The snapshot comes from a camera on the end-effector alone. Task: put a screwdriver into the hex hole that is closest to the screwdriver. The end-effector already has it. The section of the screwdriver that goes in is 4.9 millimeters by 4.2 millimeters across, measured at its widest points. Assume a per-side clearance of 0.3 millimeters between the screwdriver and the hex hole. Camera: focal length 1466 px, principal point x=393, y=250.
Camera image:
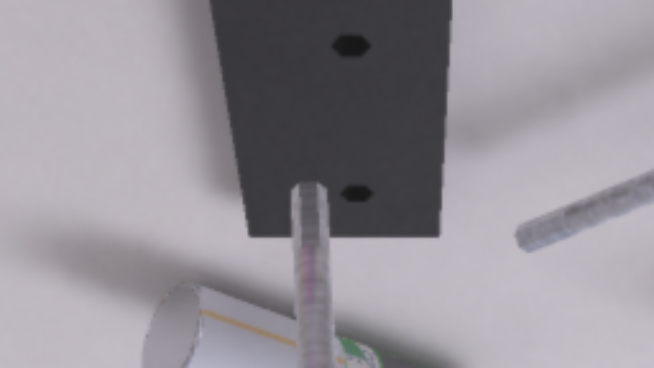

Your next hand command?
Swing the screwdriver's back end 4 degrees left and 3 degrees closer to the camera, pivoting on its tip. Move the screwdriver 5 mm right and 7 mm closer to the camera. Then guide it straight in.
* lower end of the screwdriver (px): x=308, y=188
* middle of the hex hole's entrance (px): x=350, y=45
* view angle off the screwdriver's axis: 60 degrees
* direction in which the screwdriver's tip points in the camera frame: [-0.07, -0.89, 0.45]
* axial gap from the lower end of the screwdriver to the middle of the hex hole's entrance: 19 mm
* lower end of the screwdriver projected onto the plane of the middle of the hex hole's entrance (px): x=312, y=76
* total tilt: 5 degrees
